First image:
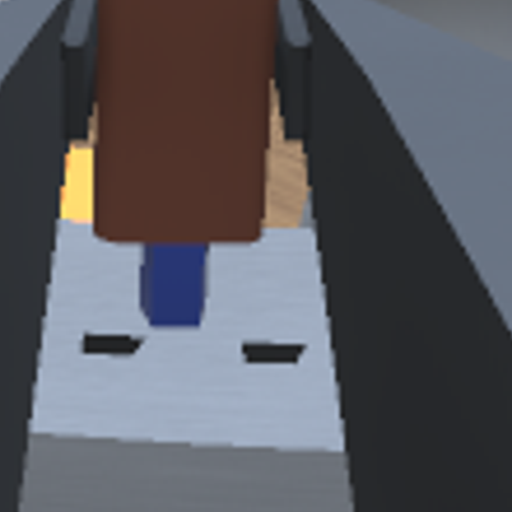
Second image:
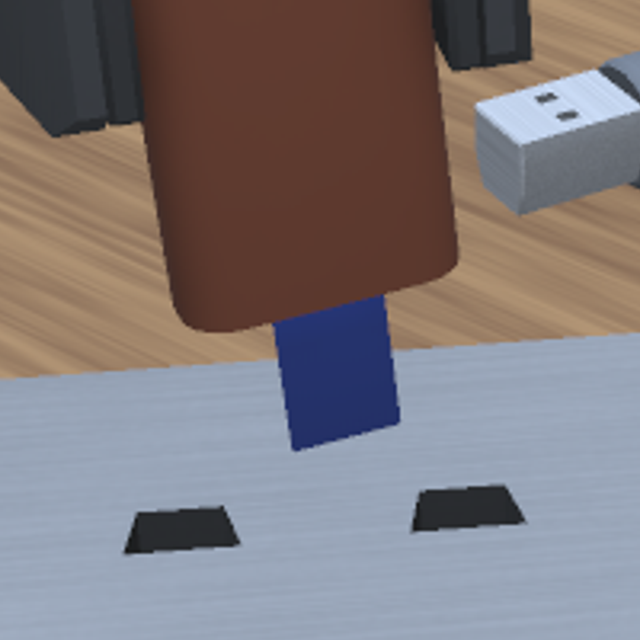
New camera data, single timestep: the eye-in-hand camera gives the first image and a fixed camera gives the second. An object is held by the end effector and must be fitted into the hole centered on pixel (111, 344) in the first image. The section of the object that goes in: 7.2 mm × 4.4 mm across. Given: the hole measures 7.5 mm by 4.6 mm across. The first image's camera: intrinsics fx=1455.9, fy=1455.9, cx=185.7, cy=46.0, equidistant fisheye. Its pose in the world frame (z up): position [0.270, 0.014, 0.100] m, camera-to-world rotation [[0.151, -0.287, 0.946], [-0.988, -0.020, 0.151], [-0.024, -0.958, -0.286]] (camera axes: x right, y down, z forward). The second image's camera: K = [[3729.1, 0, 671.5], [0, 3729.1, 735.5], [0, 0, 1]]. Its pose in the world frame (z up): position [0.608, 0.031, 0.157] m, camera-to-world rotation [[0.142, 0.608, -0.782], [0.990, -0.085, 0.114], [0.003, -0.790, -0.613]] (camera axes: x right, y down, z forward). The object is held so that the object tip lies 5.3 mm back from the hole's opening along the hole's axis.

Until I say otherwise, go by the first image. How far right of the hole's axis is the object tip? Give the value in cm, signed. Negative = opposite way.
0.70
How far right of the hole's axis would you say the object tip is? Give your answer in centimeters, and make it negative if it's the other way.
0.70
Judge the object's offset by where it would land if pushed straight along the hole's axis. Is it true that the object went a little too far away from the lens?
No
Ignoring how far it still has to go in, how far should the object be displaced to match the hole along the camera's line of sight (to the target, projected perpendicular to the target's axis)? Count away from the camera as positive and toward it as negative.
+4.4 mm
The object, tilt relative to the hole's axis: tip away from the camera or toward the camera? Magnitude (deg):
1° away
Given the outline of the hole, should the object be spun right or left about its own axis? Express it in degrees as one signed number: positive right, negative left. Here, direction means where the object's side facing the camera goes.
-13
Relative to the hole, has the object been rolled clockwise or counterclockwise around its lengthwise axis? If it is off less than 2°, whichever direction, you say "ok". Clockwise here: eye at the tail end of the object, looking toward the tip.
counterclockwise
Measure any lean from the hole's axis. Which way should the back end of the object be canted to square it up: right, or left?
It should be canted left.
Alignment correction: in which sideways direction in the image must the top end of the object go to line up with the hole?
Left
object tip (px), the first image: (173, 318)
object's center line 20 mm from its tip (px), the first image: (181, 146)
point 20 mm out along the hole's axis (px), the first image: (102, 179)
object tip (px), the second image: (336, 421)
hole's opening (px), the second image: (465, 507)
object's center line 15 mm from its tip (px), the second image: (307, 216)
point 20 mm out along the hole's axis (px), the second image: (455, 234)
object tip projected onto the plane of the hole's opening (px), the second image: (341, 491)
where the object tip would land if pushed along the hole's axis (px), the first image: (175, 361)
